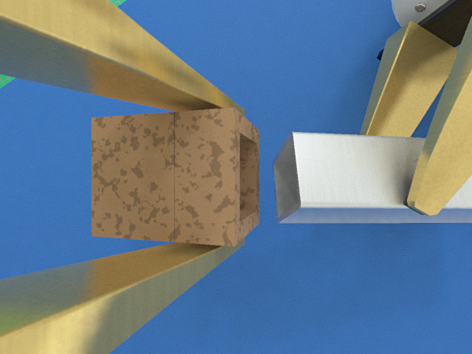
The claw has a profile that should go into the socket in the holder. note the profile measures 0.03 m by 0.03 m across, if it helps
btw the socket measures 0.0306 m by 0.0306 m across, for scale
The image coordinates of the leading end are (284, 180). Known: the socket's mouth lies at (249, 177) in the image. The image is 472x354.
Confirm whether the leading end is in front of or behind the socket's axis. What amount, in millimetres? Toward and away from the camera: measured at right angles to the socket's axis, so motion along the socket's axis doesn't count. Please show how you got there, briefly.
Leading end at (284, 180), socket at (249, 177)
Gap along the axis ≈ 13.1 mm
Pushed straight in, it lands at (252, 180)
Its miss has a component of 3.3 px away from the viewer
Scale that way ≈ 0.51 px/mm
Offset = 3.3 / 0.51 = 6.5 mm
Final answer: behind, 6.5 mm
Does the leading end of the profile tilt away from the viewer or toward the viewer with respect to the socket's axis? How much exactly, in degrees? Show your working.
If it were straight, the profile would be seen about 85° from end-on
It's seen about 108° from end-on
Its rear end leans 108 - 85 = 23° away from the viewer, so its leading end points toward the viewer
Final answer: toward, 23 degrees
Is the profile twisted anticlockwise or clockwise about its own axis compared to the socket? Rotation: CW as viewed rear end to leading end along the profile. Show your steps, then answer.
Across its leading end, its midline runs from (281, 147) to (287, 216)
Matched to the socket, that would run from (285, 143) to (283, 217)
So it's rolled about 21° clockwise
Final answer: clockwise
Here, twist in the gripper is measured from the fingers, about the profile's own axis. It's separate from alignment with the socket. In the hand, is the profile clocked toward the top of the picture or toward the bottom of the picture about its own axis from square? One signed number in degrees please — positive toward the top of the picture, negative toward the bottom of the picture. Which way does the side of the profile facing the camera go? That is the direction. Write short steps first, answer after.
Across its leading end, its midline runs from (281, 147) to (287, 216)
Square in the fingers, that would run from (284, 143) to (283, 217)
So it's rolled about 21° toward the top of the picture
Final answer: 21
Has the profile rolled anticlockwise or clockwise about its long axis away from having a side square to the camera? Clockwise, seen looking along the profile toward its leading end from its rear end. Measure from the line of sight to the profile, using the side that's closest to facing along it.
clockwise
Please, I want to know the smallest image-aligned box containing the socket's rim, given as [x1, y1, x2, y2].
[239, 132, 256, 221]
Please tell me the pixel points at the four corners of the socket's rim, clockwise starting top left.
(239, 132), (256, 143), (256, 210), (239, 221)
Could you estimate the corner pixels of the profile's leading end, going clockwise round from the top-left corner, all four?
(292, 129), (301, 207), (277, 224), (271, 161)
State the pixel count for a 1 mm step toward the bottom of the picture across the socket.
2.5
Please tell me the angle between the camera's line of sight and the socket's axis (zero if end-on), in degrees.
78 degrees
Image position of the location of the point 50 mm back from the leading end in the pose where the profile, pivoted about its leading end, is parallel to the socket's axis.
(425, 180)
